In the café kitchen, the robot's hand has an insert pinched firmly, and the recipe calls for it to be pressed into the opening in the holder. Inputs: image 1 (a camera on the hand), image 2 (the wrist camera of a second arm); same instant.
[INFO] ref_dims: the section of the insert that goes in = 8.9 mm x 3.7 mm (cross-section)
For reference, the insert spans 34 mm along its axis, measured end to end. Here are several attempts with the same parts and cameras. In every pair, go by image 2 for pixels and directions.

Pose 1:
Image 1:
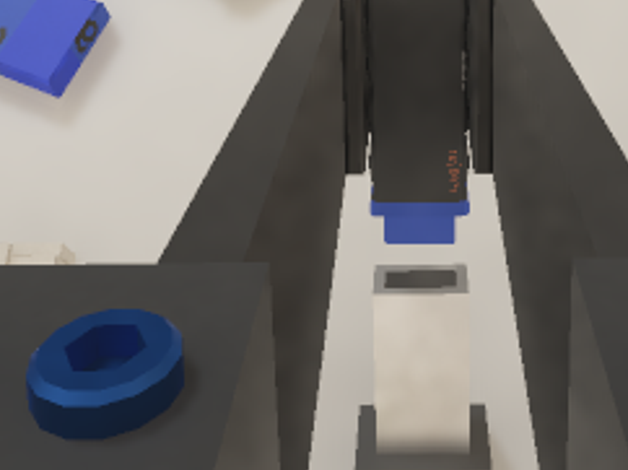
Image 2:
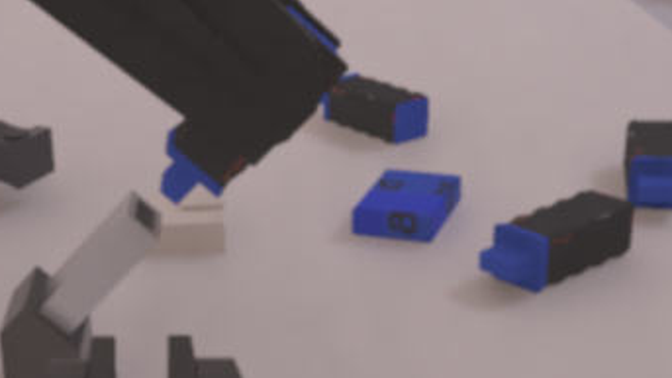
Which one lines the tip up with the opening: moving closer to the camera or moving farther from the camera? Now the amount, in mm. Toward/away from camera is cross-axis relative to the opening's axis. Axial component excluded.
0.0 mm
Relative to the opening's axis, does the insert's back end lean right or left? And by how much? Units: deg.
0.0°
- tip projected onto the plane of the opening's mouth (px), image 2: (145,214)

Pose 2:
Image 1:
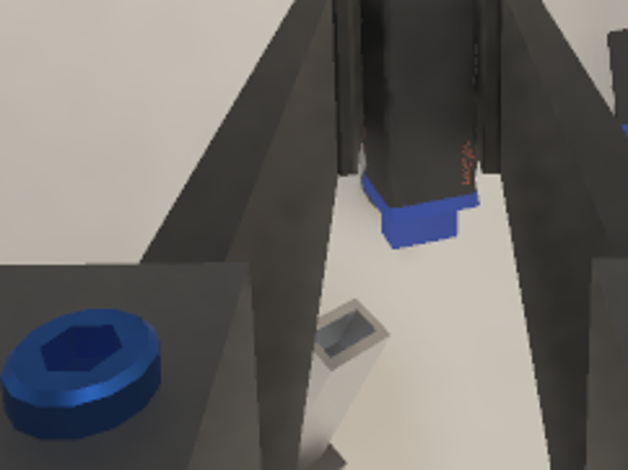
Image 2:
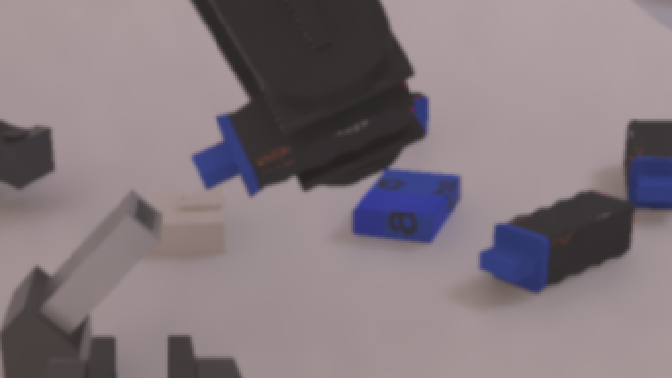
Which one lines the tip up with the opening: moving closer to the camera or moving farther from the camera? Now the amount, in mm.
farther, 6.8 mm
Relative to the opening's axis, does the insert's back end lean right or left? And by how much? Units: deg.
right, 22.2°
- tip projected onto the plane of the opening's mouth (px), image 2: (143,231)

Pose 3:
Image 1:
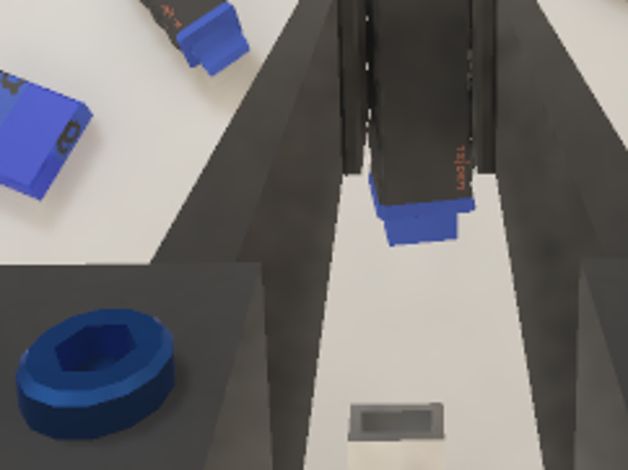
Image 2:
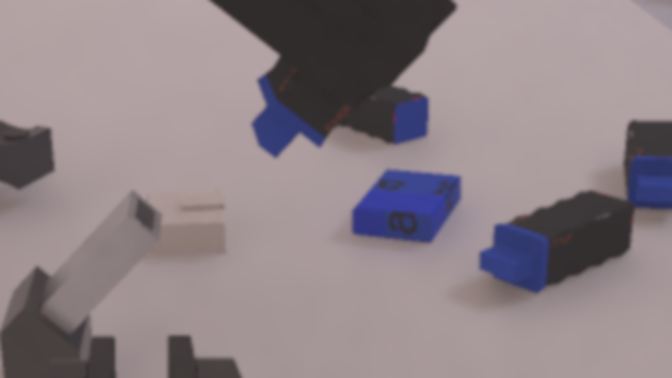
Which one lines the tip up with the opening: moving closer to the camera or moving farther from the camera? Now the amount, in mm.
farther, 2.2 mm
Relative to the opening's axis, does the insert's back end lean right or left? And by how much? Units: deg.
left, 1.3°
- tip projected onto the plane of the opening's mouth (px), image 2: (166,241)

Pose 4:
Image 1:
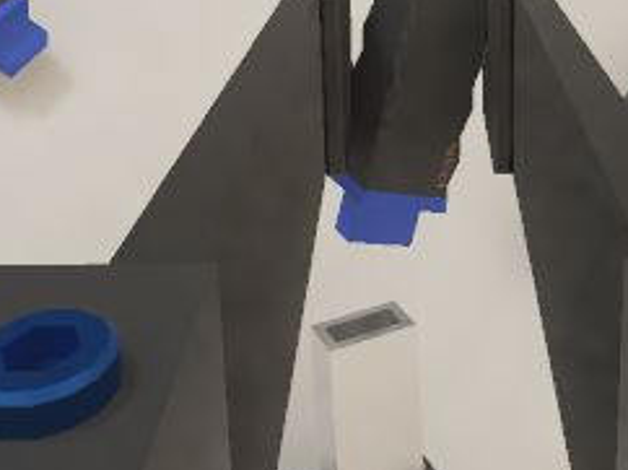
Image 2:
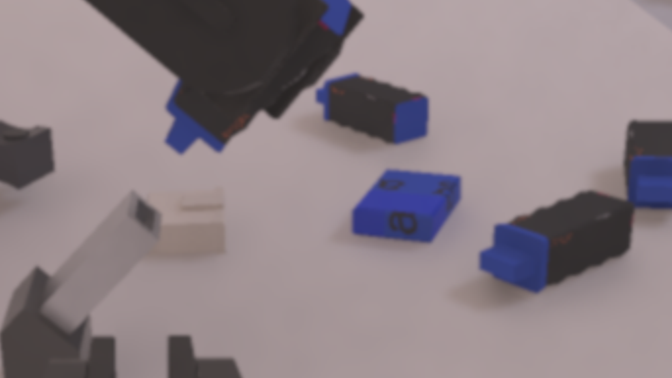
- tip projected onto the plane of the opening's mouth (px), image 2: (122,195)

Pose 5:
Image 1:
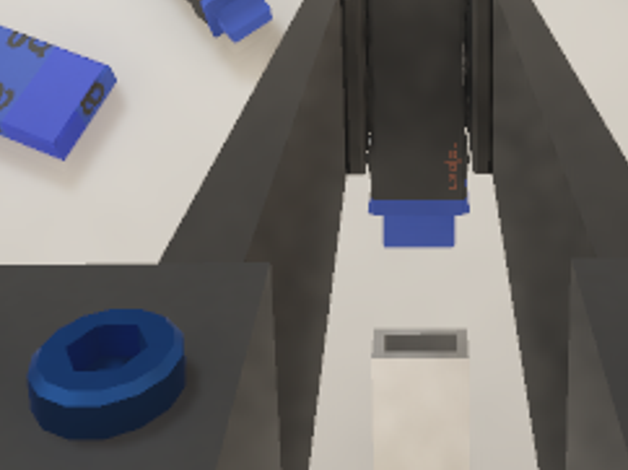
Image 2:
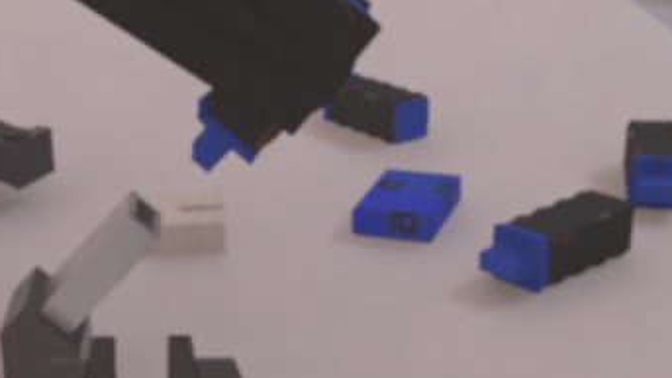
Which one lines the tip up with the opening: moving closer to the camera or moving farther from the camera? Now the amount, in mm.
0.0 mm
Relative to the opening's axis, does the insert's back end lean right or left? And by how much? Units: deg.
0.0°
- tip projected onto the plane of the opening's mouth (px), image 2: (145,215)
